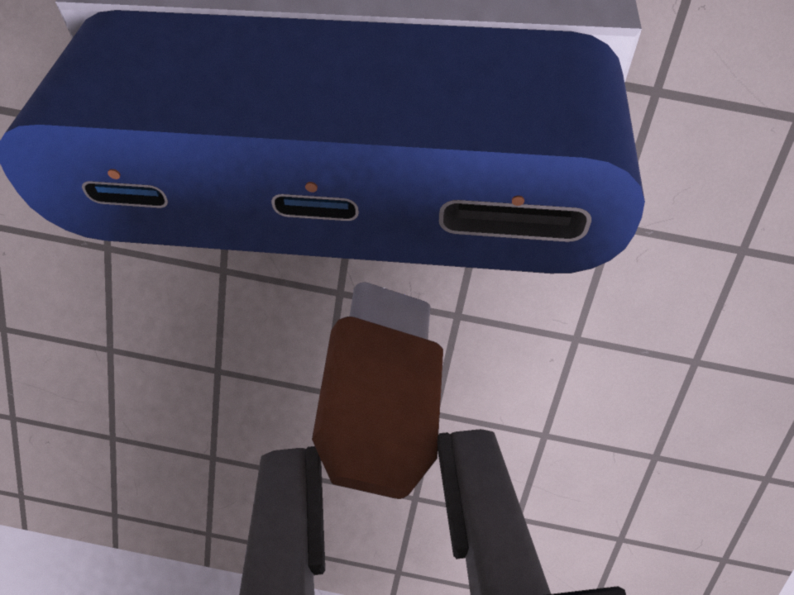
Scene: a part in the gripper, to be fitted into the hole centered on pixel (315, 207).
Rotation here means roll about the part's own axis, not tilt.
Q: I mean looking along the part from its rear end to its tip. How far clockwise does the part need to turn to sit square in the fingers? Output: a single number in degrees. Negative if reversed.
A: -24
